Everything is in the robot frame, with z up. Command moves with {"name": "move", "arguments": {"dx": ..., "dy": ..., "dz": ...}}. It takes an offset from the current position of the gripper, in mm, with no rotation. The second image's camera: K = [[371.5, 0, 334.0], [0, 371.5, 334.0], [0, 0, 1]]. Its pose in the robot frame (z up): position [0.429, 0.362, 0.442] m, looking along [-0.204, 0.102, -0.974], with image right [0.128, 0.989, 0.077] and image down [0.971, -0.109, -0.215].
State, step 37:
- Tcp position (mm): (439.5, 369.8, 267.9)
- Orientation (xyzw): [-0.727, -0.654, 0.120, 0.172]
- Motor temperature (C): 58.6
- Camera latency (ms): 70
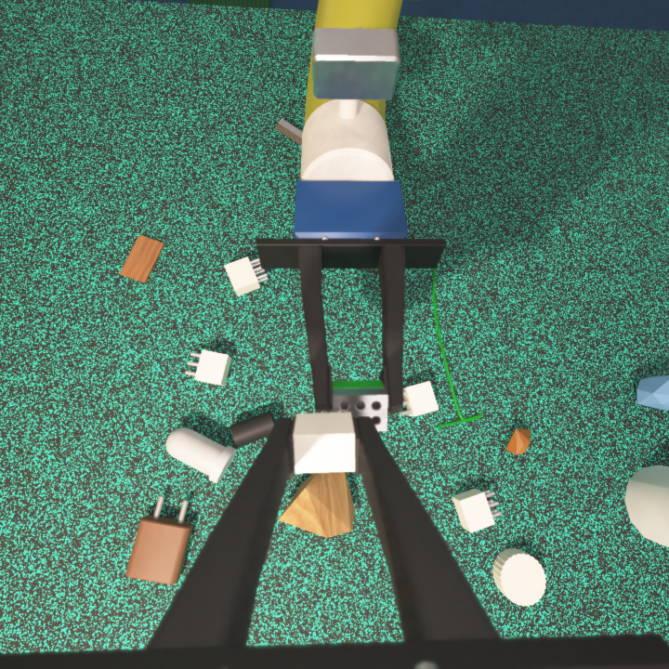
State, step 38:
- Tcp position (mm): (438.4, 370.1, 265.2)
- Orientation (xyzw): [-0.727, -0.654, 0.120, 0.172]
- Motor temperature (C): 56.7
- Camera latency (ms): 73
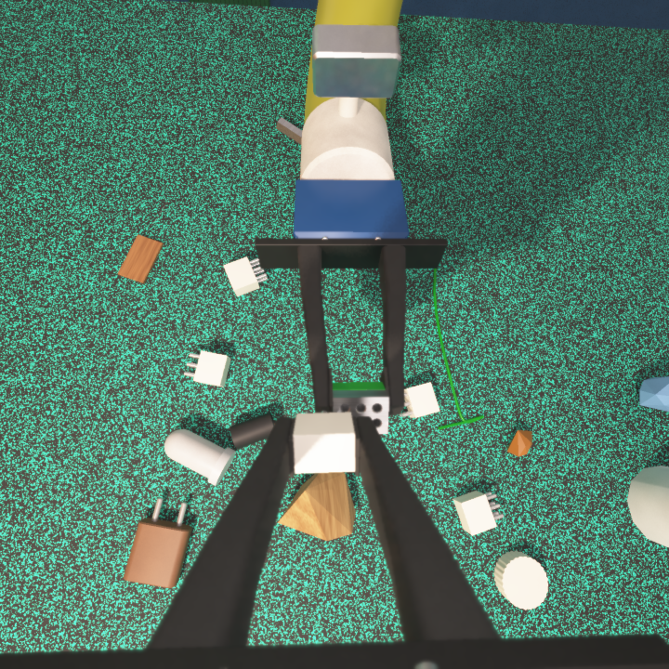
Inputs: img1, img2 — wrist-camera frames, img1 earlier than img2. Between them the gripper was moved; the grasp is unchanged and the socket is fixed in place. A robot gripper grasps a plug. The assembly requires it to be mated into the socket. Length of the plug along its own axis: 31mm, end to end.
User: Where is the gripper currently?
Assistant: (438.4, 370.1, 265.2)
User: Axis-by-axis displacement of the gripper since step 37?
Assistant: (-1.1, 0.3, -2.7)
